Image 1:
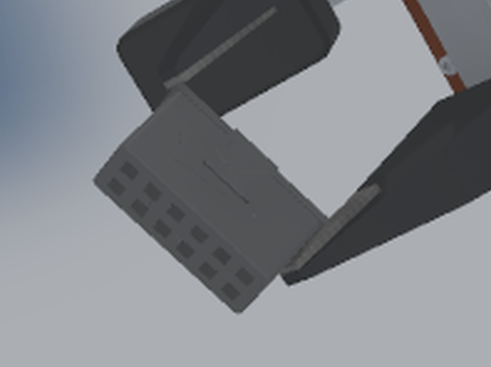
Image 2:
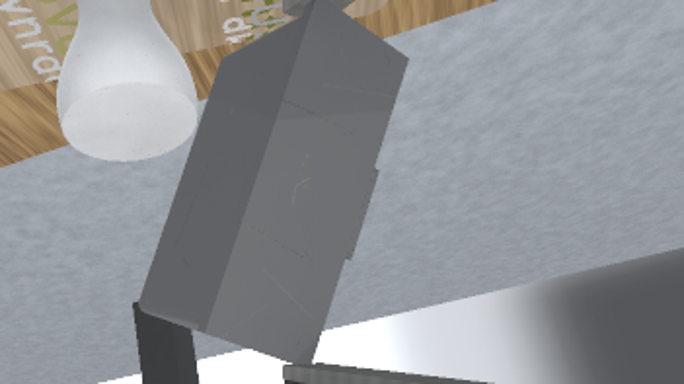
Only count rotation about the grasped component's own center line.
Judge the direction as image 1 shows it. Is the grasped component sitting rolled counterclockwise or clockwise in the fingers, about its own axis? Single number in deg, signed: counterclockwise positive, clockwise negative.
18
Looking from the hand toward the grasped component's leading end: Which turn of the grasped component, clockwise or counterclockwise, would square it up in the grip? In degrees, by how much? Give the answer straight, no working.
18° counterclockwise
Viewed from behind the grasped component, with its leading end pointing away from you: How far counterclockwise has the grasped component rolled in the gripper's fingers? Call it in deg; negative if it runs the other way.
-18
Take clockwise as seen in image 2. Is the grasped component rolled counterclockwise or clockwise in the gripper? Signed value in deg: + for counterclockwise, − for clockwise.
-18
